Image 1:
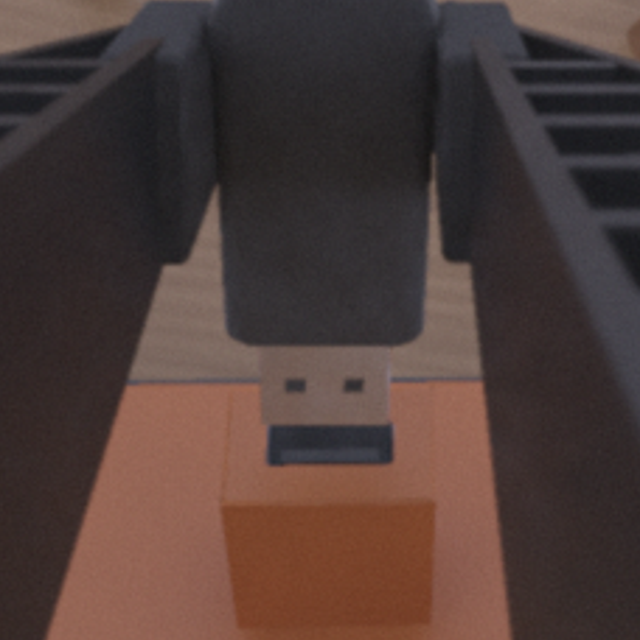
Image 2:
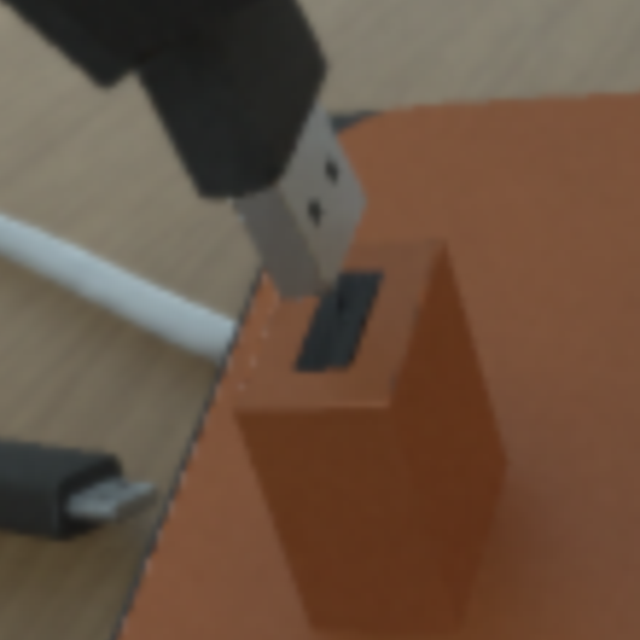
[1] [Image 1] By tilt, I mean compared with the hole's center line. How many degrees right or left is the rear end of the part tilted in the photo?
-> 2° right.

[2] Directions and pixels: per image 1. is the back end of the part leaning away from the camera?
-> yes

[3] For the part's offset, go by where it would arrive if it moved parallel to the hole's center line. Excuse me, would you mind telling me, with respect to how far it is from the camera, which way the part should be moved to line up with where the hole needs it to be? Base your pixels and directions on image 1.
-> Farther from the camera
